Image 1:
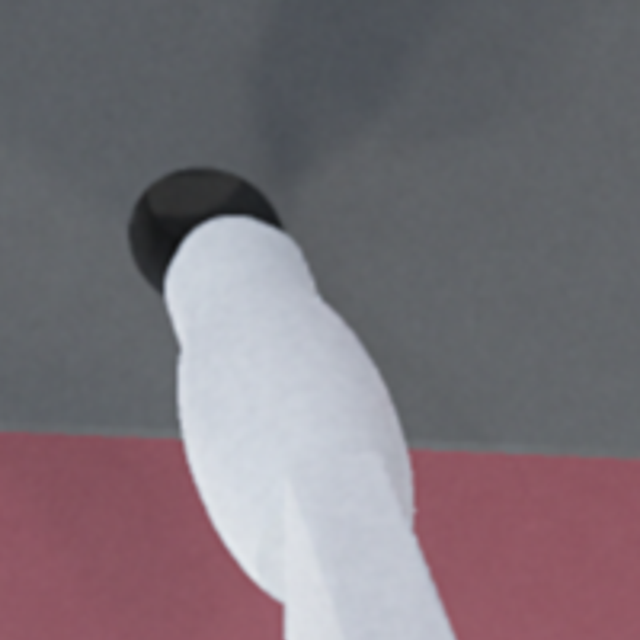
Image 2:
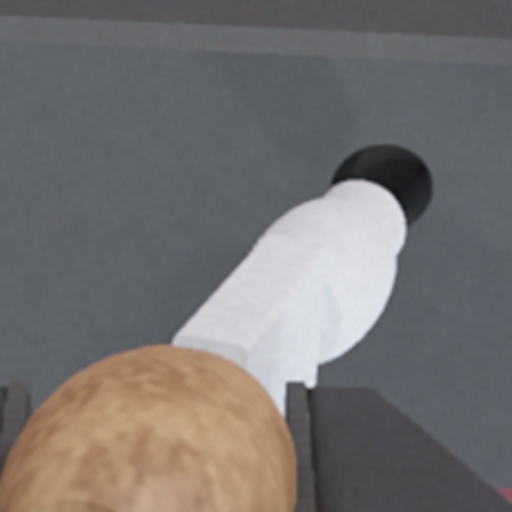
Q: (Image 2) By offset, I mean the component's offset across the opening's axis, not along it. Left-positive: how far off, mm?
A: 2 mm

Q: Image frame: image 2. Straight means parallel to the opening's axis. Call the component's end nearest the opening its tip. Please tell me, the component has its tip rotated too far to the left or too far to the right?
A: Too far to the right.

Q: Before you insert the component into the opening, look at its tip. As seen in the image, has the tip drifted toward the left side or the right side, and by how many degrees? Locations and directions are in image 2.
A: The right side, 15 degrees

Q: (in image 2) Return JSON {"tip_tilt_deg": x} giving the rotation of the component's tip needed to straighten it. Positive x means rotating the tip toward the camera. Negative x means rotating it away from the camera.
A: {"tip_tilt_deg": 15}
